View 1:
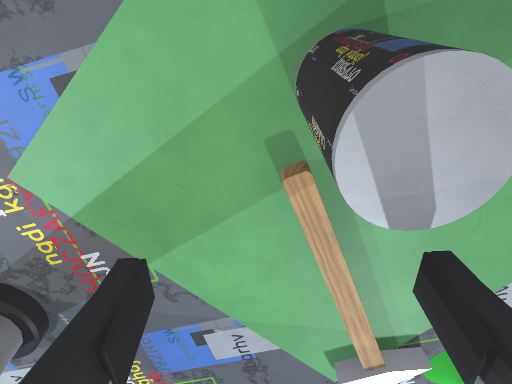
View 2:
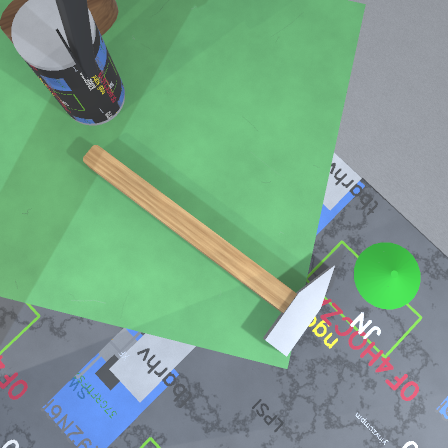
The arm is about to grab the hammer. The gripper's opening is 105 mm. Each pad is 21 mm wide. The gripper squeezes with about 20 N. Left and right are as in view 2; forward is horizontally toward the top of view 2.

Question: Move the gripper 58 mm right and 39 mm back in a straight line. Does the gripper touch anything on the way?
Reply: No.
